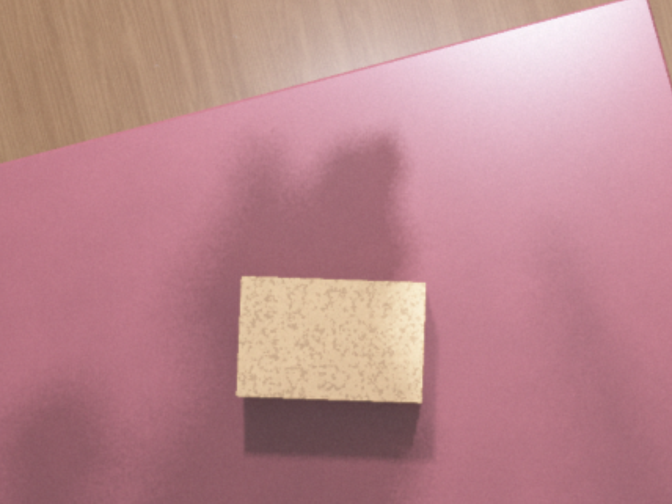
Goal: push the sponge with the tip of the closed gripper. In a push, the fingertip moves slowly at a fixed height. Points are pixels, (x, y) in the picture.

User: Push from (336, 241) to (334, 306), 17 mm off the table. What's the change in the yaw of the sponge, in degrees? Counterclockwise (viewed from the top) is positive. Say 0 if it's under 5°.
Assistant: 0
